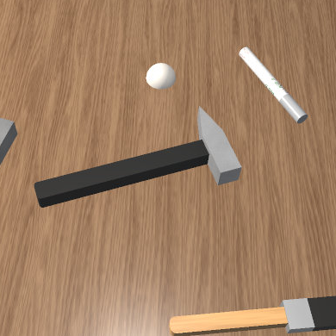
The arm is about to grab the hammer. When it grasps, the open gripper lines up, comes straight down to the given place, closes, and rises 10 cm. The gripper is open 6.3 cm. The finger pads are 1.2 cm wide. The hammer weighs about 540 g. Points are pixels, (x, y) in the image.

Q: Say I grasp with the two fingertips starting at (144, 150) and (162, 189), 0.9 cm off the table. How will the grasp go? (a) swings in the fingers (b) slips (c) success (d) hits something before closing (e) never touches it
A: a
